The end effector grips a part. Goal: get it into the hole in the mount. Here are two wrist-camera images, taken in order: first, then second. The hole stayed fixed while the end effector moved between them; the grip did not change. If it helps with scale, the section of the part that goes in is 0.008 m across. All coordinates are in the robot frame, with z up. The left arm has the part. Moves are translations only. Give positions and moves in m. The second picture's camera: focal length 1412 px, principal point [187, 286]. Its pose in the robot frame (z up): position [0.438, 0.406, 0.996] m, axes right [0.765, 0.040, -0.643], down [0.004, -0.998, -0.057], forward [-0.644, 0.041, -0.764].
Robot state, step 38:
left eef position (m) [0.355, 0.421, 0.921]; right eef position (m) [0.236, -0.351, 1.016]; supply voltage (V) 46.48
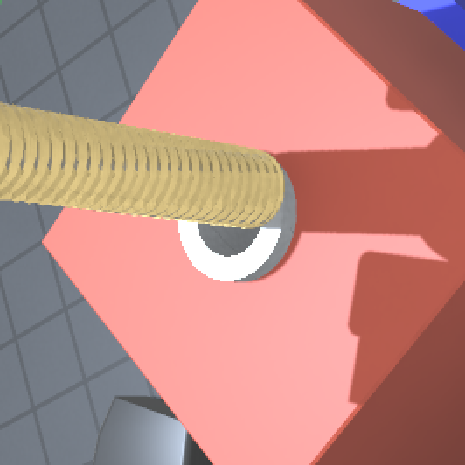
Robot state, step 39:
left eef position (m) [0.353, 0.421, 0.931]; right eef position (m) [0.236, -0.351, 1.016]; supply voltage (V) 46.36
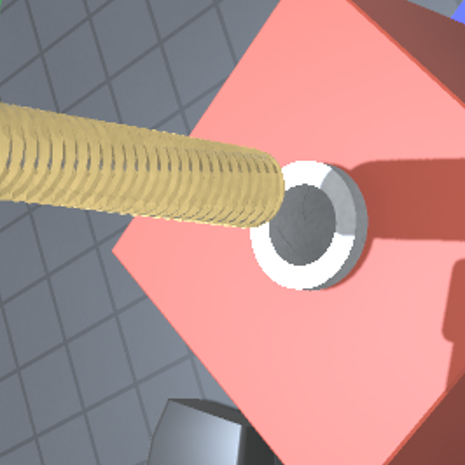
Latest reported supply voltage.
46.36 V
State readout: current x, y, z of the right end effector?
[0.236, -0.351, 1.016]
